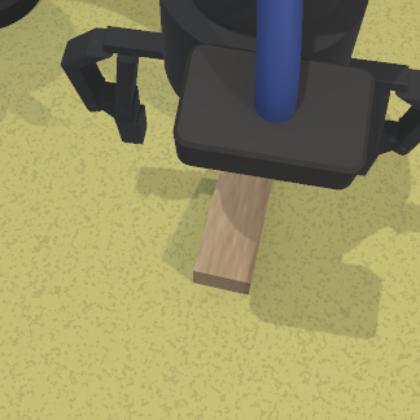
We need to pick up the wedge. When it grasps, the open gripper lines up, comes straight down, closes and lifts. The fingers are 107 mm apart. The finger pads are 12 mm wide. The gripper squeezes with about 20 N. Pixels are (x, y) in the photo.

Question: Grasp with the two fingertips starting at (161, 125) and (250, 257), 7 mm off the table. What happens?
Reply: A finger hits the wedge on the way in.
